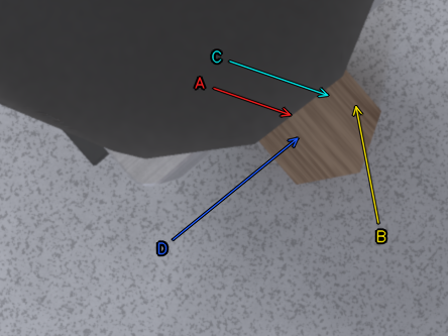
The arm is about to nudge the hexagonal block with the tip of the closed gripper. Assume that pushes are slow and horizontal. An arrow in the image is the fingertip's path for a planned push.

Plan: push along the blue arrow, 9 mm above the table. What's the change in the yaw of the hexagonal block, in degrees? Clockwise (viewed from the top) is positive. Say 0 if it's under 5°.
0
